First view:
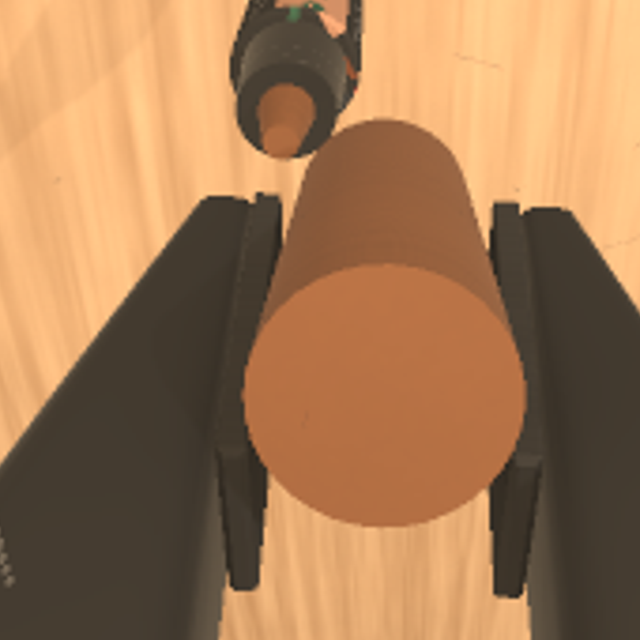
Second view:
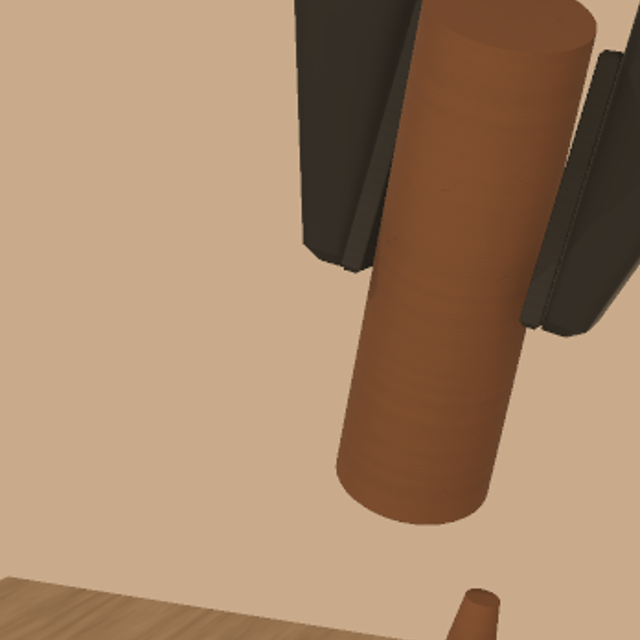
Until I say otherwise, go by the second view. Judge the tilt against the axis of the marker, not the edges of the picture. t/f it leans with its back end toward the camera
true
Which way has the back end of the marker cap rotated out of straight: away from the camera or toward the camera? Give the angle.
Toward the camera, 12°
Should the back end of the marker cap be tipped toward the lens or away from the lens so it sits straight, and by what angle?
Away from the lens, 12°
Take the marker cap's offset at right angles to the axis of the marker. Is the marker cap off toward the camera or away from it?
away
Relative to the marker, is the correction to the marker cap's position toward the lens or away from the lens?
Toward the lens
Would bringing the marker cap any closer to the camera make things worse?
No
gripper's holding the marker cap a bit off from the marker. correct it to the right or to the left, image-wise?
to the right
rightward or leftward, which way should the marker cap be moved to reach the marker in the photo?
rightward
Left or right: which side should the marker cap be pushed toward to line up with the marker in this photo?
right
